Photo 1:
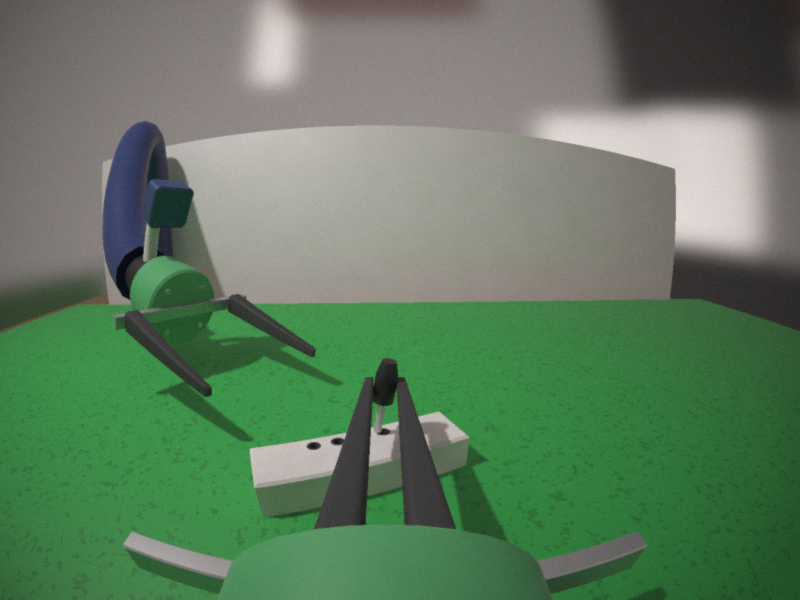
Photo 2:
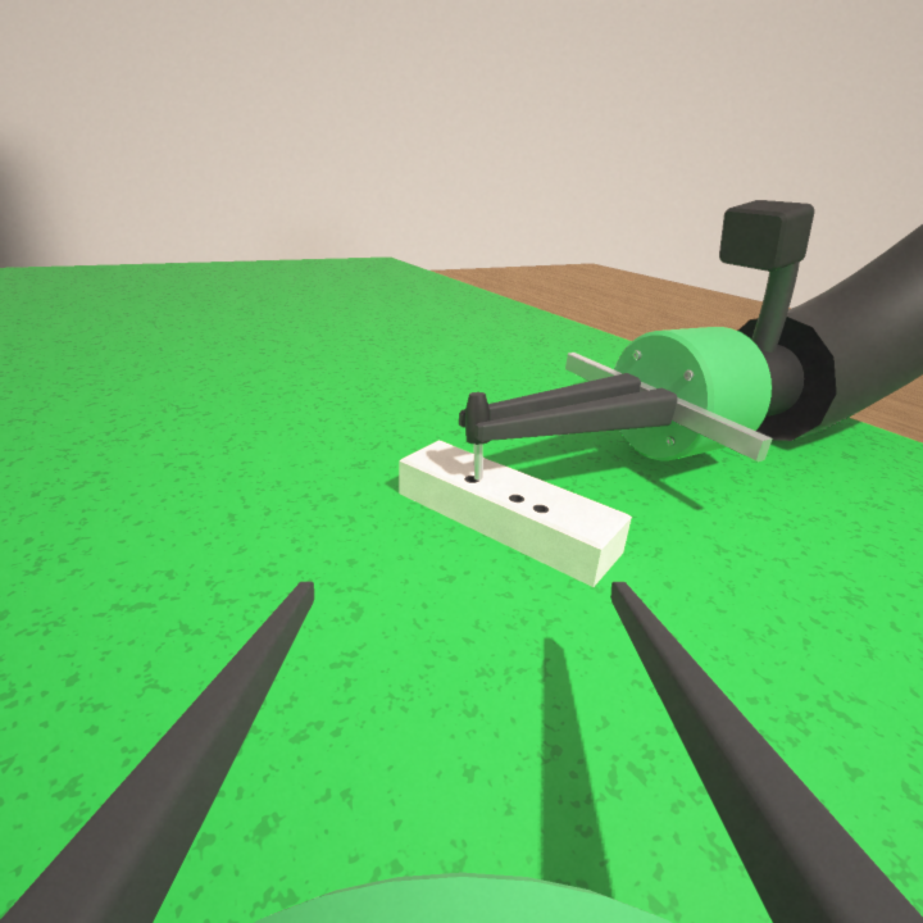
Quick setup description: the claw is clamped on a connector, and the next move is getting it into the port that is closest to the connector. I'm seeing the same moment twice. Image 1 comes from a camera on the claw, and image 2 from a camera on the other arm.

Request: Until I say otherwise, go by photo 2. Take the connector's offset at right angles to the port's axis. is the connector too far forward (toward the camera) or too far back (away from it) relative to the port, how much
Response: too far forward, 1.7 mm

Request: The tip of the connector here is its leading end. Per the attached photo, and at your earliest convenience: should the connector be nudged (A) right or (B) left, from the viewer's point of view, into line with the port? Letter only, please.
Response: B

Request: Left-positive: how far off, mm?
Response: -3.1 mm

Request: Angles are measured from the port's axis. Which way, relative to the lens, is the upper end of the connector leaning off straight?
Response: Away from the lens

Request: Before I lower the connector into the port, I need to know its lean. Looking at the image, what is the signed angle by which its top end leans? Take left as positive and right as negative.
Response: 5°
